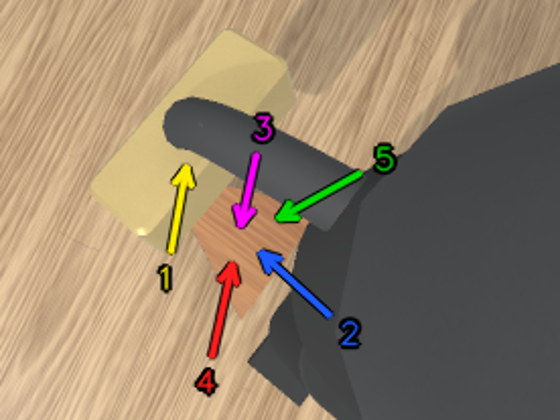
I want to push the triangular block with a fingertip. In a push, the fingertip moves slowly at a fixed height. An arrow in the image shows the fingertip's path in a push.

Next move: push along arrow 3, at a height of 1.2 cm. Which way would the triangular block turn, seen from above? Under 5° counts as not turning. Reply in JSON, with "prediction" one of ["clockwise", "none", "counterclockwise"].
{"prediction": "none"}
